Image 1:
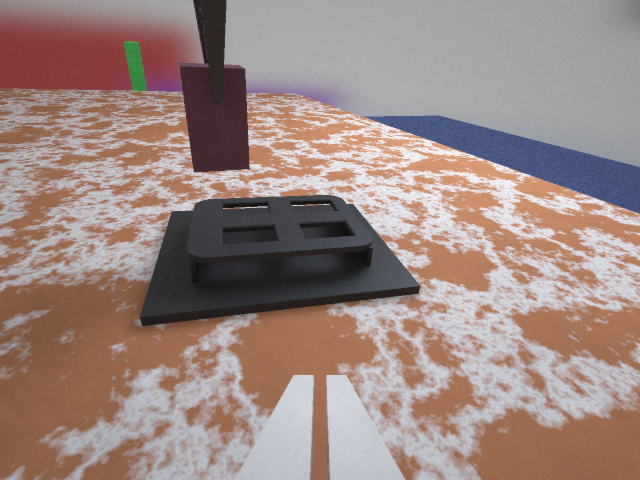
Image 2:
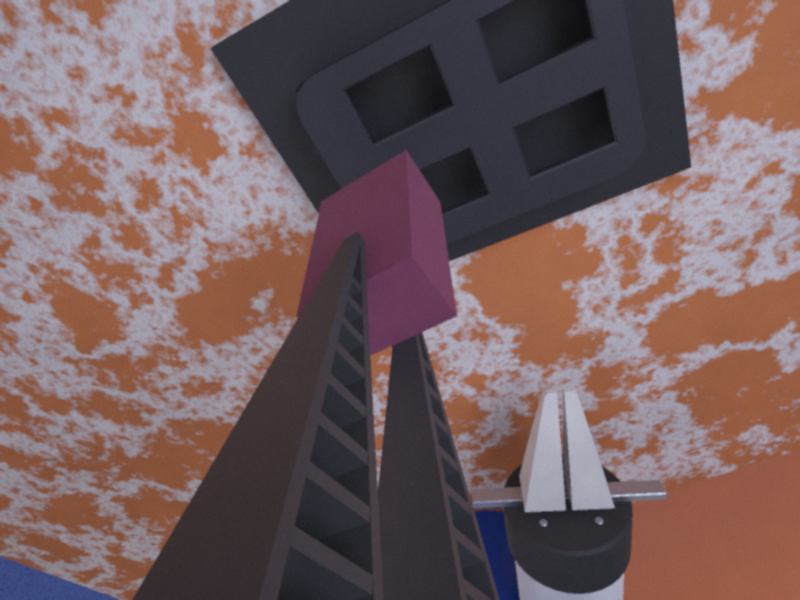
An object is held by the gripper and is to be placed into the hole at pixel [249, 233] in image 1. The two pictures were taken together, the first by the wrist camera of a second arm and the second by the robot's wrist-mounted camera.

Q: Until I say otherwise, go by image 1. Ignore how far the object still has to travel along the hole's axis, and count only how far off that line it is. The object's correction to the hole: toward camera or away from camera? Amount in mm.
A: Toward camera, 25.6 mm.

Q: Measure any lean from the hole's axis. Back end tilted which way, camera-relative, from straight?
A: Toward the camera.

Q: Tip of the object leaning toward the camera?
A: No

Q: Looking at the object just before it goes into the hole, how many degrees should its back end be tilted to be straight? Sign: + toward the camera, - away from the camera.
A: -2°

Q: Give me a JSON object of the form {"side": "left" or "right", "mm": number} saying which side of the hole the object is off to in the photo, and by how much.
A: {"side": "left", "mm": 17.1}

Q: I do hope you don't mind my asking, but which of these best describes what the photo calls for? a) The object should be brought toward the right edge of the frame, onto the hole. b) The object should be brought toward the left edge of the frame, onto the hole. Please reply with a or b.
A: a

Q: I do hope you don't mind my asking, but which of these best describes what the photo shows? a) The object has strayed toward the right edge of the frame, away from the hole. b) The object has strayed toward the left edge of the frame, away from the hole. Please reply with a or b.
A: b

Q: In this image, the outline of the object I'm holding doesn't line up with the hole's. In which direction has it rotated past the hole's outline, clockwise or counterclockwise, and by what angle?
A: Counterclockwise, 7°.
